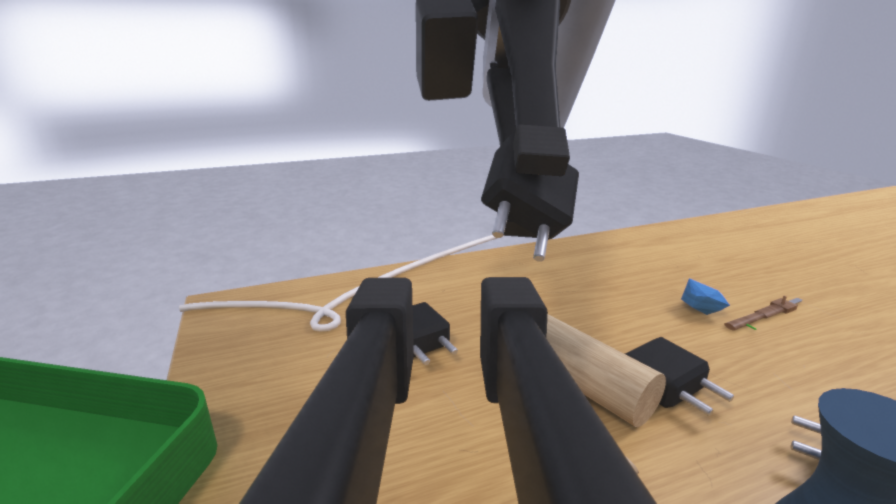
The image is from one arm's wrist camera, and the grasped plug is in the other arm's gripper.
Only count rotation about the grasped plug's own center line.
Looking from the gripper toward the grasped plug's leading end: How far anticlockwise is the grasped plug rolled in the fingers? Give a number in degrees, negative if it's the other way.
25.4
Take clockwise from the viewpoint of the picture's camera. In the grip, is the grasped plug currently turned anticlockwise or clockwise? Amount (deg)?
clockwise, 25.4°
